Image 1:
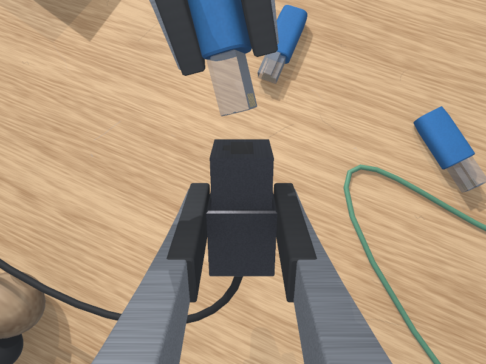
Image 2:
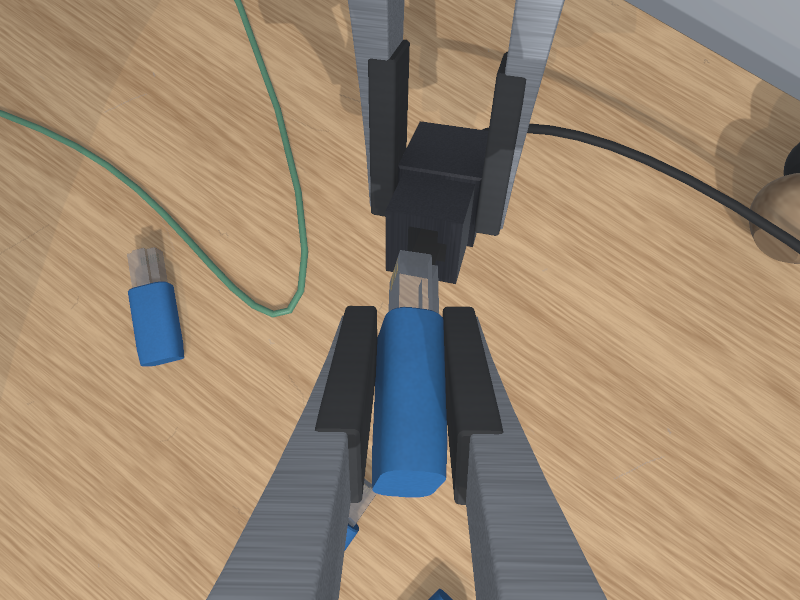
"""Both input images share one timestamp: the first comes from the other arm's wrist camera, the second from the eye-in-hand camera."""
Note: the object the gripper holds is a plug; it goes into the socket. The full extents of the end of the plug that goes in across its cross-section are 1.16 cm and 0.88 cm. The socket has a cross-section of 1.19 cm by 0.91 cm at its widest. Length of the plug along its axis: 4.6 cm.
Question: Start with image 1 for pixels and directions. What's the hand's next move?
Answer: Swing the plug's tail end 14° right and 10° to the near side, pivoting on its tip. Roll it 12° counterclockwise, as seen from its tail end. Move the plug 4.2 mm to the far side. Then push it straight in.
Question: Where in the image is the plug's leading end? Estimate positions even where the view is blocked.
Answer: (242, 111)
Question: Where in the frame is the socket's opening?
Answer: (241, 147)
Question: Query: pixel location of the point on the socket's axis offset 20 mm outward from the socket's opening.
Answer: (241, 78)
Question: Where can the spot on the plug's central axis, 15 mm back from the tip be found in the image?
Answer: (228, 54)
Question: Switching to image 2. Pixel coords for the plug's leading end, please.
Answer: (409, 268)
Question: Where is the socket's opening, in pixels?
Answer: (422, 249)
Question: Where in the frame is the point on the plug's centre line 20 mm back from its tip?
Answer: (409, 350)
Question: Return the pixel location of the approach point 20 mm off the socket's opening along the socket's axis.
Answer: (399, 309)
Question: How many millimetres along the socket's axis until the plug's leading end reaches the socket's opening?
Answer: 11.8 mm
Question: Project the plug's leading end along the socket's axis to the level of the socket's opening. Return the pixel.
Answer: (422, 234)
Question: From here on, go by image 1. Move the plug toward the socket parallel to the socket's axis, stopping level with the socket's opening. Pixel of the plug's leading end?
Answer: (242, 152)
